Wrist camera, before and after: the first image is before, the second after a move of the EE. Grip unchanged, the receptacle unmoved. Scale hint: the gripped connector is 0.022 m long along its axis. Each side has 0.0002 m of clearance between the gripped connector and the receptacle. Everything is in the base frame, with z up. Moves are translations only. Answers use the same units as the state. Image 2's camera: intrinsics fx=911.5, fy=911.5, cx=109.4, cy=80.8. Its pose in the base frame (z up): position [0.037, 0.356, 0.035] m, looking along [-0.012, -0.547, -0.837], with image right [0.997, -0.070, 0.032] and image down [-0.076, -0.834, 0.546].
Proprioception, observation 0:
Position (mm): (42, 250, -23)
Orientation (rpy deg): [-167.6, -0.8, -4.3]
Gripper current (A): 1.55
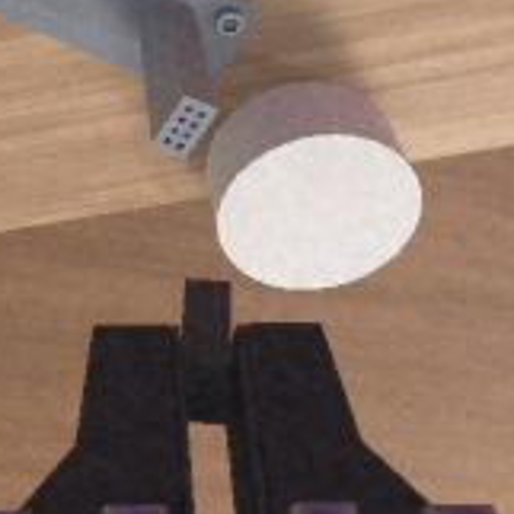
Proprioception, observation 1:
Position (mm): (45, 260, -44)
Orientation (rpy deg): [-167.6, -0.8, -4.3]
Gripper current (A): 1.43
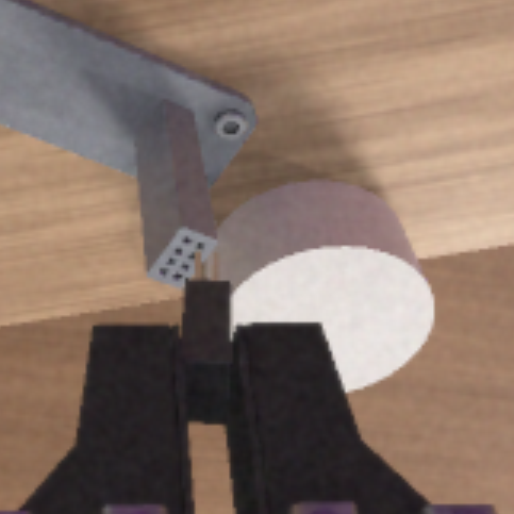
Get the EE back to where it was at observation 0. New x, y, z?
(42, 250, -23)

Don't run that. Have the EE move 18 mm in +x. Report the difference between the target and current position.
(18, 0, 0)
